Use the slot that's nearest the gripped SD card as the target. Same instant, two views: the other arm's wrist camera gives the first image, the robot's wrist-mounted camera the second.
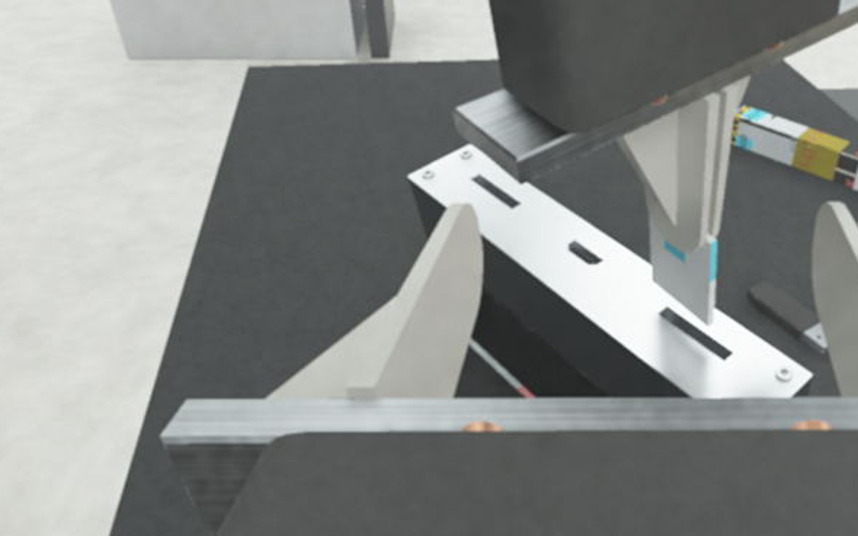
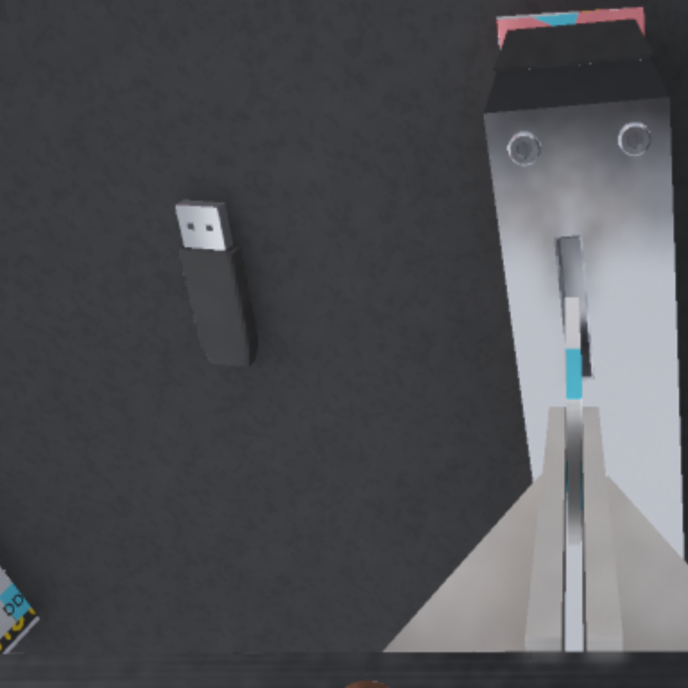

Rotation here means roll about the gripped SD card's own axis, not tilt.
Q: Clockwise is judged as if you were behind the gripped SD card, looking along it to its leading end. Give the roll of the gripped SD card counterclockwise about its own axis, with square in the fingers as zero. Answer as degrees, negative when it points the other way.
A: 0
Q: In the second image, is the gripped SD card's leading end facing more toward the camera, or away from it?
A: away
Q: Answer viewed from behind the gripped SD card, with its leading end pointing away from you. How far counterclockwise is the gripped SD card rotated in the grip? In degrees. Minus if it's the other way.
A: 0
